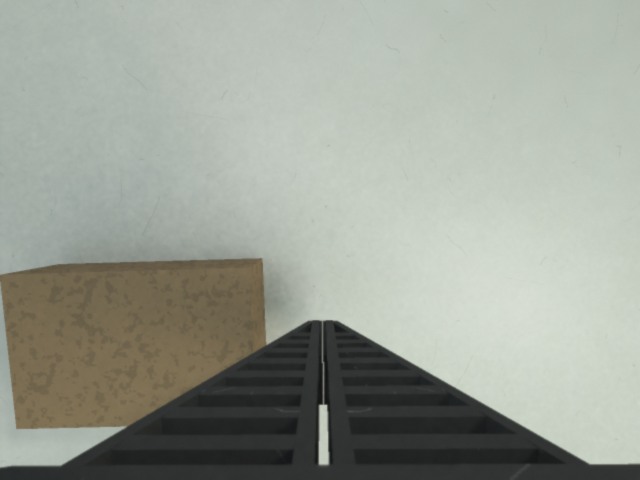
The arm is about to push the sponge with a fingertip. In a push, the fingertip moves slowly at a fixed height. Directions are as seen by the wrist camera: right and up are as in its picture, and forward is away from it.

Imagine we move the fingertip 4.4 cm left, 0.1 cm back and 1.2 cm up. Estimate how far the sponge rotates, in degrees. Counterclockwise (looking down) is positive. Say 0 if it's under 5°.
7
